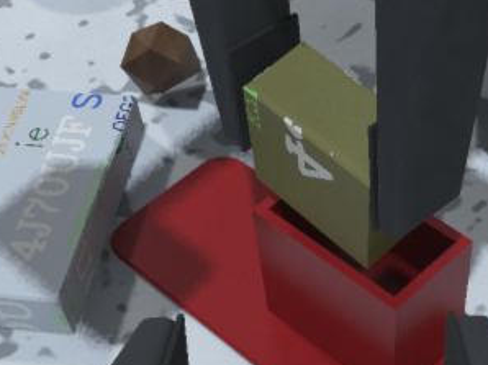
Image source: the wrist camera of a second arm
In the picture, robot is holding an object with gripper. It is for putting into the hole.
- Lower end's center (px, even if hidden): (337, 200)
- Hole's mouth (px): (360, 225)
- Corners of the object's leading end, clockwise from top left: (260, 178), (309, 138), (416, 223), (367, 267)
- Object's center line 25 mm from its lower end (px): (335, 117)
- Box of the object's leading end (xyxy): [260, 138, 416, 267]
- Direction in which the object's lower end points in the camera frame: [0.02, 0.41, 0.91]
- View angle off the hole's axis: 42 deg
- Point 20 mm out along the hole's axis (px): (358, 150)
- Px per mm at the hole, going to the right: 5.0
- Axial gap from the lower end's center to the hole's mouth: 3.5 mm
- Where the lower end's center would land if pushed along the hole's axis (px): (338, 212)
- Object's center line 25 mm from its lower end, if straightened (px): (332, 102)
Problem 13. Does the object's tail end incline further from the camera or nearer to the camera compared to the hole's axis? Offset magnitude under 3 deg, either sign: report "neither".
Nearer
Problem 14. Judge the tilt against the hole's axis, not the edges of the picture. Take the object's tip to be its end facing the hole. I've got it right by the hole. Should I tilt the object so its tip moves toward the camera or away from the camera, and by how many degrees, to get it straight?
Tip toward the camera, 8°
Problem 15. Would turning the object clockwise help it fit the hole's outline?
No.
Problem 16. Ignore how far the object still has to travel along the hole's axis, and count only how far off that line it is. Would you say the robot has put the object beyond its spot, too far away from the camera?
Yes
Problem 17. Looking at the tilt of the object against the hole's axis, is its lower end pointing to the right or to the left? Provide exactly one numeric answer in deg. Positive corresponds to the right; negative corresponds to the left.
-1
